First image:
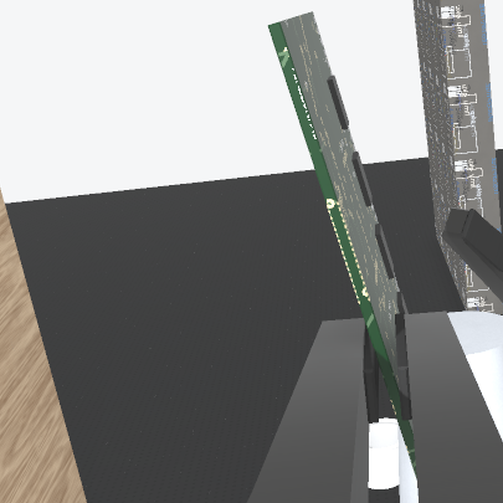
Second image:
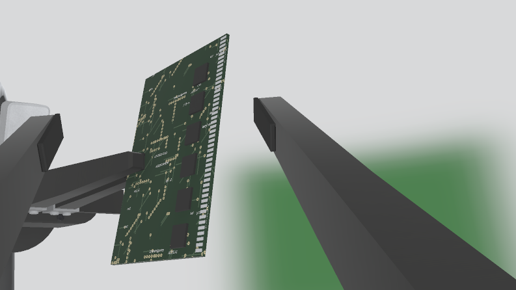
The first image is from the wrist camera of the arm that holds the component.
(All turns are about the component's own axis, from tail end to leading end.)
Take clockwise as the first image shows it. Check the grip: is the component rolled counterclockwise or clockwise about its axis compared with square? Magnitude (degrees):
Counterclockwise, 12°

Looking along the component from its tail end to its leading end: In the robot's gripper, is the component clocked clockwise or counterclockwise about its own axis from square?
Counterclockwise
